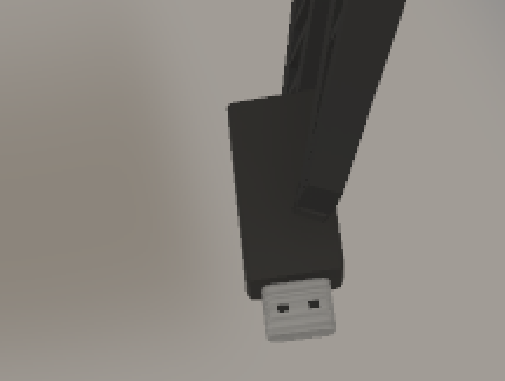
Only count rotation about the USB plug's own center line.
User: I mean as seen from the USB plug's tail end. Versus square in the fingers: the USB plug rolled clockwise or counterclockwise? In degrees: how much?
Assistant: clockwise, 17 deg

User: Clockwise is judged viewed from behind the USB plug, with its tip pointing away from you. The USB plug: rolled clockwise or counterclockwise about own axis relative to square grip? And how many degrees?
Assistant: clockwise, 17 deg

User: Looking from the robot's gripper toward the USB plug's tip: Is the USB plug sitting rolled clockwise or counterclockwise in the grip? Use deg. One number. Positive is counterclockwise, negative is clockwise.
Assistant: -17

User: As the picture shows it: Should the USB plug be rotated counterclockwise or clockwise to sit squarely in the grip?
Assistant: clockwise
